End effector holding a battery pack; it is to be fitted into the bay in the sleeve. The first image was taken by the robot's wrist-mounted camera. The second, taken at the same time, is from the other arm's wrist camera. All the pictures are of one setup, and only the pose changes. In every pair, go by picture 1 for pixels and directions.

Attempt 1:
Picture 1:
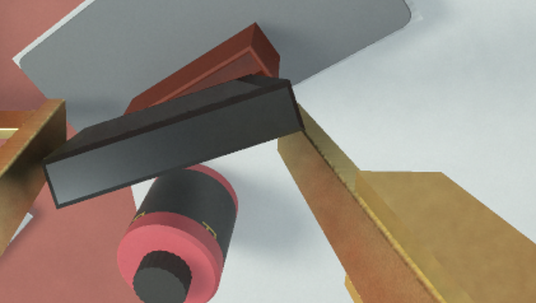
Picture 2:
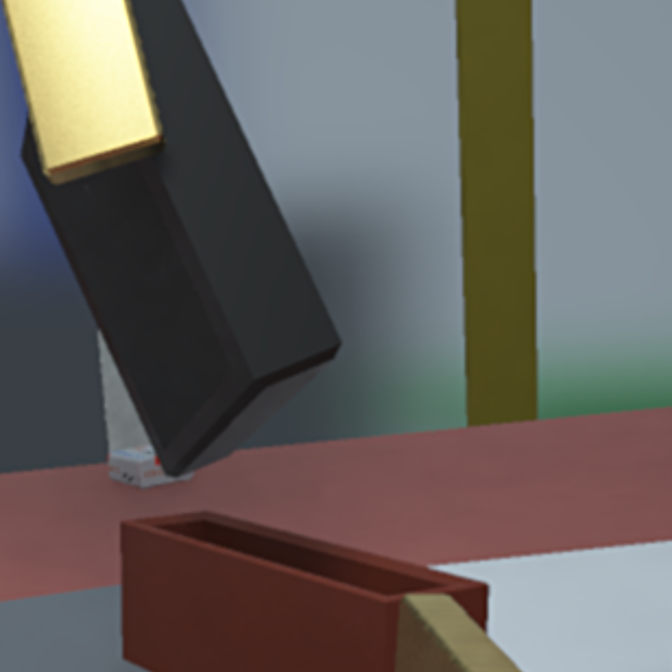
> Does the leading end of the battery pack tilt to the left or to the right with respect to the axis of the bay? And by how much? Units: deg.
left, 3 degrees
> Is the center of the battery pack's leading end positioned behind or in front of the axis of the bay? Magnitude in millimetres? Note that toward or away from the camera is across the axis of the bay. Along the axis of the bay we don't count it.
in front, 5 mm
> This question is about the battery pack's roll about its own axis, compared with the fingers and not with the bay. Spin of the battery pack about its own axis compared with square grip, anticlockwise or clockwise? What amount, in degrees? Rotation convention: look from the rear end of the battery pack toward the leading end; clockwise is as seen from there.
anticlockwise, 19 degrees
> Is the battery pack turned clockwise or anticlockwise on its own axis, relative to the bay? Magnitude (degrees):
clockwise, 17 degrees
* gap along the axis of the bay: 21 mm

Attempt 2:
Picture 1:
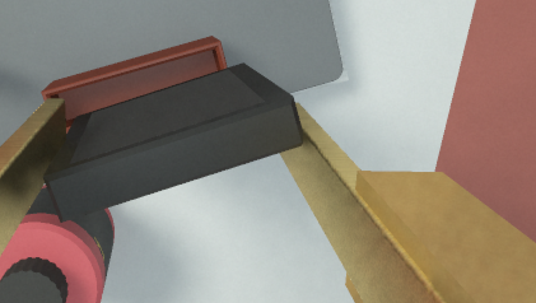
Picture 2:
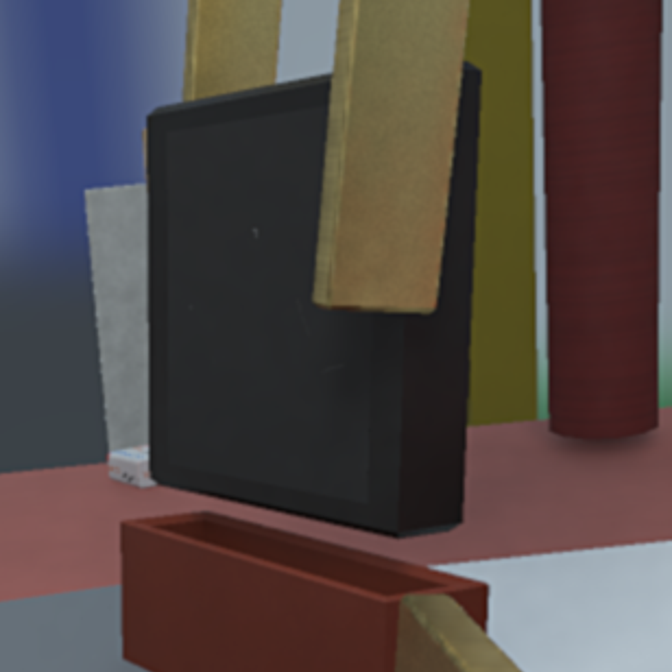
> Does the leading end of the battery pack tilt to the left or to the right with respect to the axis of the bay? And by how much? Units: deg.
0 degrees
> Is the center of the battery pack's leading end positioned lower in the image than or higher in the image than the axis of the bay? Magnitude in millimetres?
lower, 5 mm
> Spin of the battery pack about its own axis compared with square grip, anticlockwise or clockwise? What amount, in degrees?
anticlockwise, 18 degrees
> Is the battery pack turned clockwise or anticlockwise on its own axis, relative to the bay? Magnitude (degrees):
anticlockwise, 2 degrees
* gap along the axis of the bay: 5 mm

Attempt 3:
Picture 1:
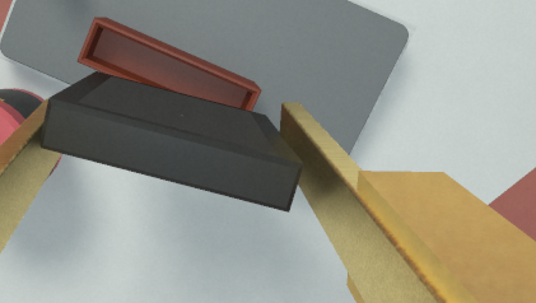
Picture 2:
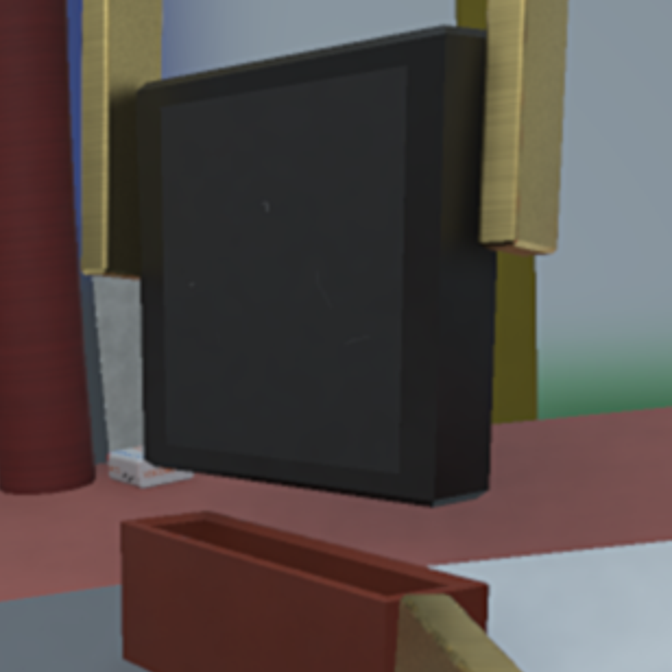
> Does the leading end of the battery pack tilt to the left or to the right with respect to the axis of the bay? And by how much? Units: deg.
0 degrees
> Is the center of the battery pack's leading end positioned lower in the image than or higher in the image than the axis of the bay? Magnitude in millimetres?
lower, 12 mm
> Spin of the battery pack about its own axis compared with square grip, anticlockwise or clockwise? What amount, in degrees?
clockwise, 14 degrees
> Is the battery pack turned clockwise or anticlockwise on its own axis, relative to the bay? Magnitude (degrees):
anticlockwise, 9 degrees
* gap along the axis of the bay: 9 mm

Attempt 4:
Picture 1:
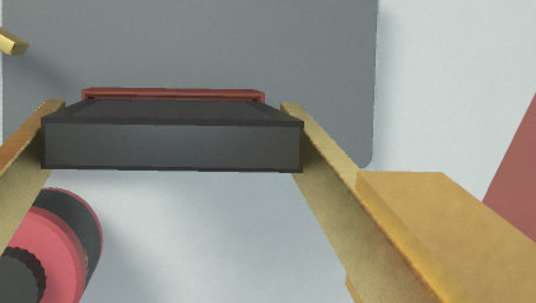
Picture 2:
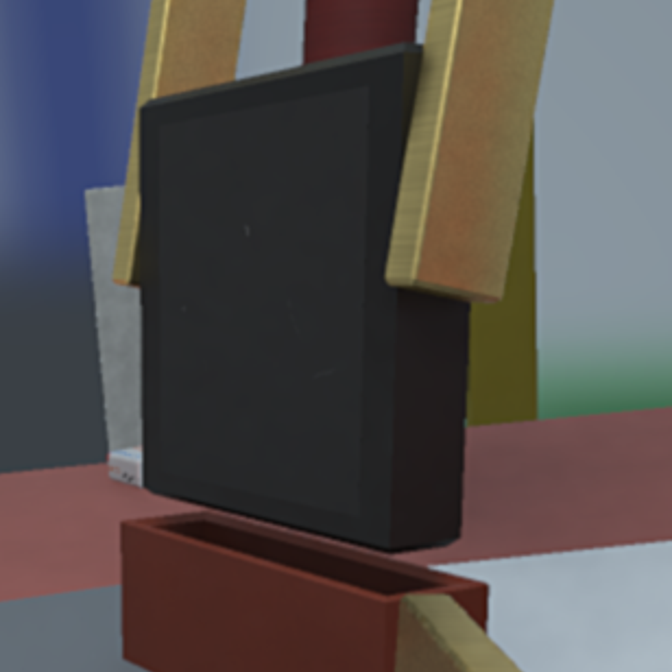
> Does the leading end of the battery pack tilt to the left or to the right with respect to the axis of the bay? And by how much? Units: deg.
0 degrees
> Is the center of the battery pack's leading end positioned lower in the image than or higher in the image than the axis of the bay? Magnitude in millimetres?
0 mm
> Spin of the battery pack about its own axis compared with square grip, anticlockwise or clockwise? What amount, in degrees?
0 degrees
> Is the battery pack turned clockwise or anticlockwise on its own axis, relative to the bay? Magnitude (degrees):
0 degrees
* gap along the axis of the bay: 5 mm

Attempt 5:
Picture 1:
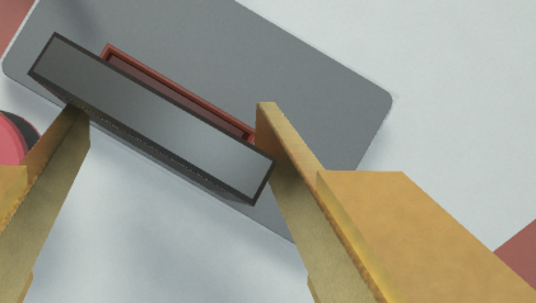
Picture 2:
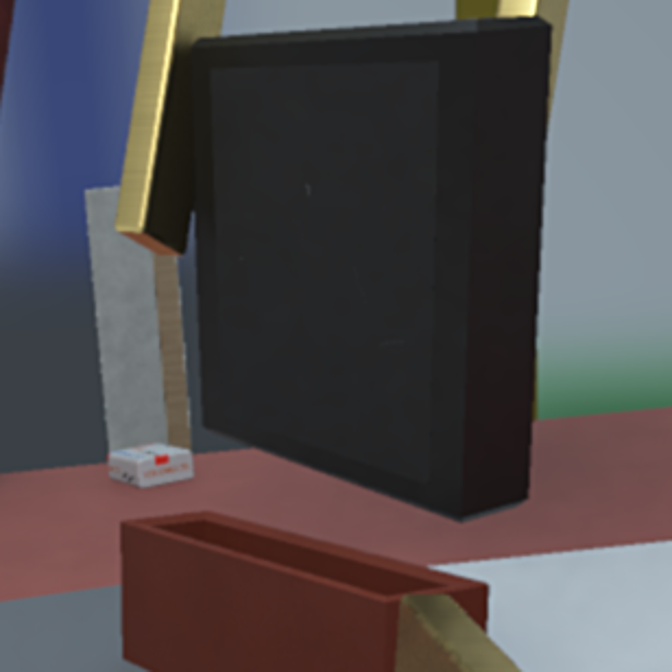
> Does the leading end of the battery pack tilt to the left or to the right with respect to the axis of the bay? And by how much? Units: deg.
right, 2 degrees
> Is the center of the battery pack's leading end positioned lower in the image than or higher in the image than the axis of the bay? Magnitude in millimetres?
lower, 12 mm
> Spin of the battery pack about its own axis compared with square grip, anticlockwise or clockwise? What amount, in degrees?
clockwise, 29 degrees
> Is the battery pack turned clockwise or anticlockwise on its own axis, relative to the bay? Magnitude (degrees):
0 degrees
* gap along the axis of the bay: 12 mm

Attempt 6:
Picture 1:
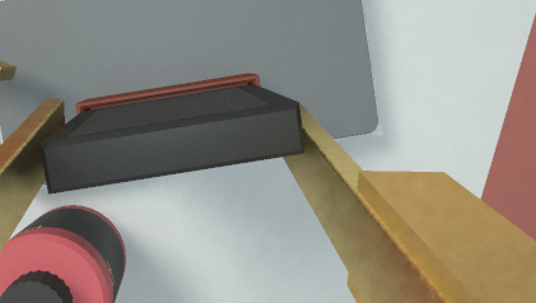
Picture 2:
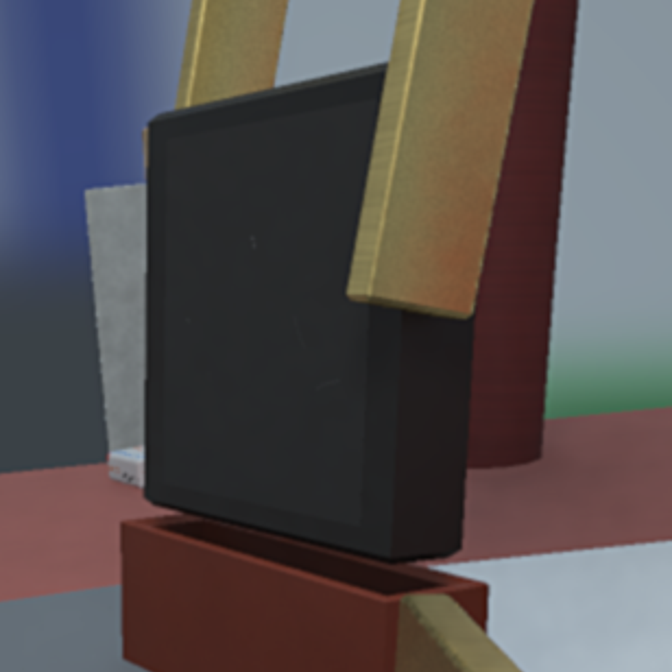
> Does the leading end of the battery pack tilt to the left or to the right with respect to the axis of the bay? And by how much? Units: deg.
left, 1 degree
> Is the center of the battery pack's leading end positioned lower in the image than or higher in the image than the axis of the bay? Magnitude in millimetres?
0 mm
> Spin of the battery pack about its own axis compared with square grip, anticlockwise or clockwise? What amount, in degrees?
anticlockwise, 10 degrees
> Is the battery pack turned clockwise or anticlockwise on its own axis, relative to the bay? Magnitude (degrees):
0 degrees
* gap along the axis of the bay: 3 mm
